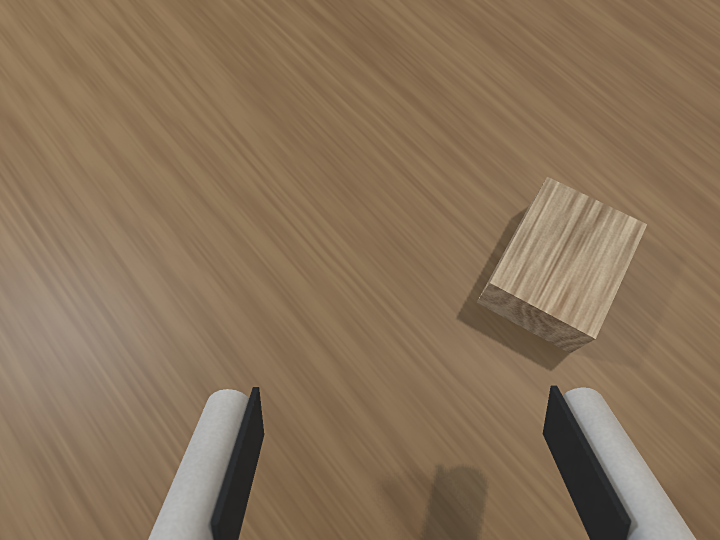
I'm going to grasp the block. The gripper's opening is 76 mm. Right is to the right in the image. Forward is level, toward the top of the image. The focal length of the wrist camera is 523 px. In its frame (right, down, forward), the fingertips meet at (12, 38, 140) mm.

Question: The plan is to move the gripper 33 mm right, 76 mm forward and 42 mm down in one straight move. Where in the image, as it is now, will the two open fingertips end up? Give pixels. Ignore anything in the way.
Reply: (379, 222) and (573, 221)

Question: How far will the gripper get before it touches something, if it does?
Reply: About 57 mm
